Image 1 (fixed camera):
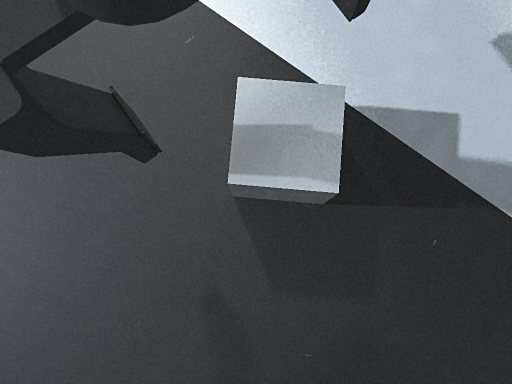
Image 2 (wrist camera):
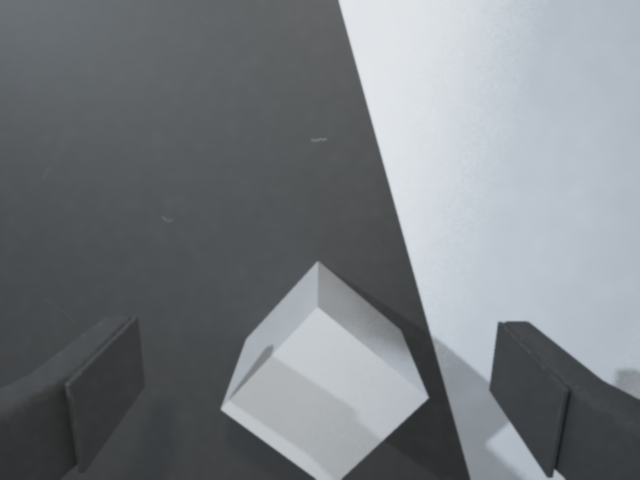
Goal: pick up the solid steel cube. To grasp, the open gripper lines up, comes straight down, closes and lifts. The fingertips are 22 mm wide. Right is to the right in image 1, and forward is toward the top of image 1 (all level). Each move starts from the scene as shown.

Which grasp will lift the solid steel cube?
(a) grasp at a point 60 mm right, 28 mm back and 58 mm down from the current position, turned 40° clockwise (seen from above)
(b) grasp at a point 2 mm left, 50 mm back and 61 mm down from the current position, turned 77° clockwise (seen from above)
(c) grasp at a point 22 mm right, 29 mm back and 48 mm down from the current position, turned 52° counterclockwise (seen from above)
(c)

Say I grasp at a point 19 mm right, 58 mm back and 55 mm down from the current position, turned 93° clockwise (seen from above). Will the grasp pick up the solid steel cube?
No.

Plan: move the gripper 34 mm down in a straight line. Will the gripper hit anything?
No

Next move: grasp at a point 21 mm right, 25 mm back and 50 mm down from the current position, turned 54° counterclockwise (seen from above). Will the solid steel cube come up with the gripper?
Yes.

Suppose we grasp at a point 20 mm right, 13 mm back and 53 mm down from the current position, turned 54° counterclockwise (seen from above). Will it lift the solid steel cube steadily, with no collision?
Yes.
